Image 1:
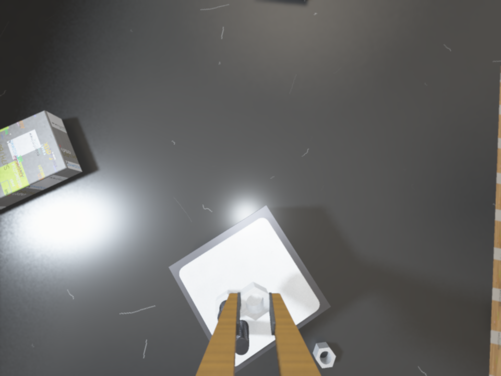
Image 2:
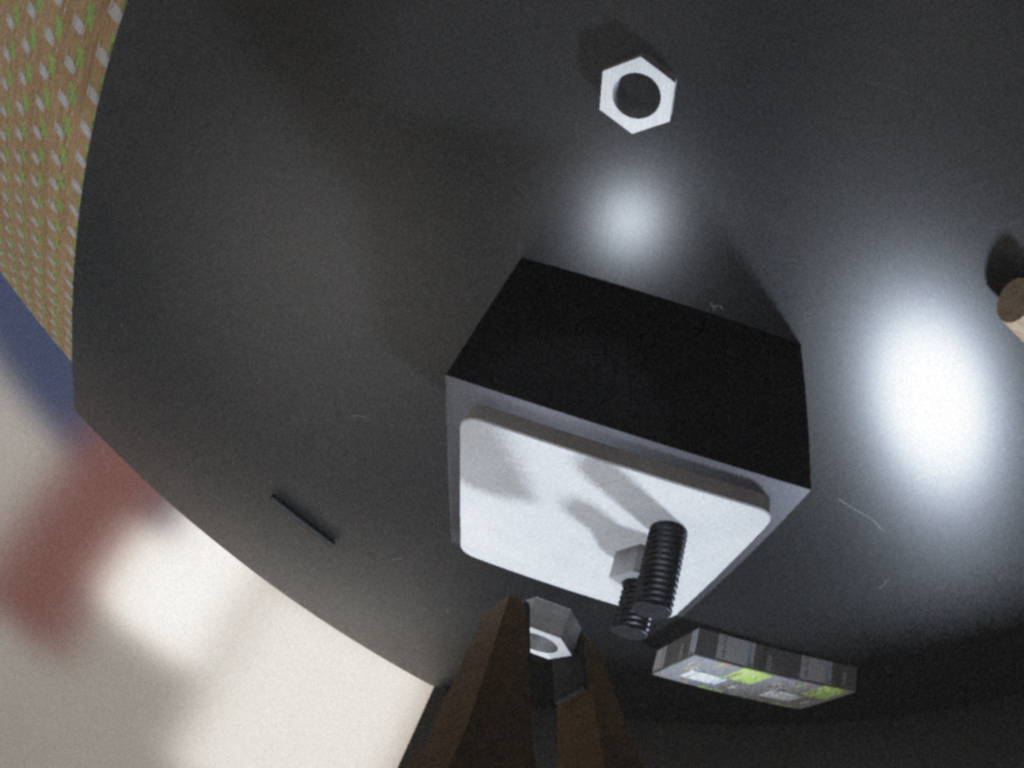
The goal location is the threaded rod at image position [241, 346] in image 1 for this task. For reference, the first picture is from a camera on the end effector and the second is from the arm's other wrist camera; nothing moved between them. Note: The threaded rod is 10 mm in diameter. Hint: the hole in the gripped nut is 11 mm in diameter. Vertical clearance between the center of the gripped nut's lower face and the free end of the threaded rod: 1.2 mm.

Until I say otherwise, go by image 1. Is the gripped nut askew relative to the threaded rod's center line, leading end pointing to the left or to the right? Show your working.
Leading end at (253, 296)
10 mm back along its center line: (255, 305)
If it were straight, that would be at (254, 303)
The difference has a component of 1.6 px to the right
At about 1.78 px/mm, that's 1.6 / 1.78 = 0.9 mm
Its back end leans asin(0.9 / 10) = 5° that way, so its leading end points to the left
So: left

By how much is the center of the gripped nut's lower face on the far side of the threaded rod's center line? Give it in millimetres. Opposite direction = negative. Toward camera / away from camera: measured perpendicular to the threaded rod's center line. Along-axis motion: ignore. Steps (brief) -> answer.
Image 1: leading end at (253, 296), threaded rod at (241, 346)
Image 2: leading end at (548, 615), threaded rod at (651, 611)
Let g be the gap along the axis, d the offset away from image 1's camera, and s the offset to the right in image 1
s ≈ 7.6 mm
In image 1 it looks -24.4 mm out along the axis: 0.5 g + 0.87 d - 0.04 s = -24.4
In image 2 it looks 6.6 mm out along the axis: 0.93 g - 0.27 d - 0.26 s = 6.6
Solving: g = 1.0 mm, d = -28.3 mm
So: -28.3

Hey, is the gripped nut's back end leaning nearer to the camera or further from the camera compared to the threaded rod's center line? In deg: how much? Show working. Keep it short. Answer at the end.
If it were straight, the gripped nut would be seen about 20° from end-on
It's seen about 25° from end-on
Its back end leans 25 - 20 = 5° further from the camera, so its leading end points nearer to the camera
So: 5 degrees further
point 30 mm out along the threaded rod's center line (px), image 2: (617, 737)
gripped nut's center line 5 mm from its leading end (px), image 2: (541, 631)
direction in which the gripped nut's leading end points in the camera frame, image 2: [0.35, -0.56, 0.75]
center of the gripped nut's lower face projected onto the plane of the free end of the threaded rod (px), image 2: (549, 611)
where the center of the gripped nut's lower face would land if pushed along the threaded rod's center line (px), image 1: (253, 296)

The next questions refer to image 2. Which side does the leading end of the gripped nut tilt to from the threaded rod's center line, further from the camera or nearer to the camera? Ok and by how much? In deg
7 degrees further

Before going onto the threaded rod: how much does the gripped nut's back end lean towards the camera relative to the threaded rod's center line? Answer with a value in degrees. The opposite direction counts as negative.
7
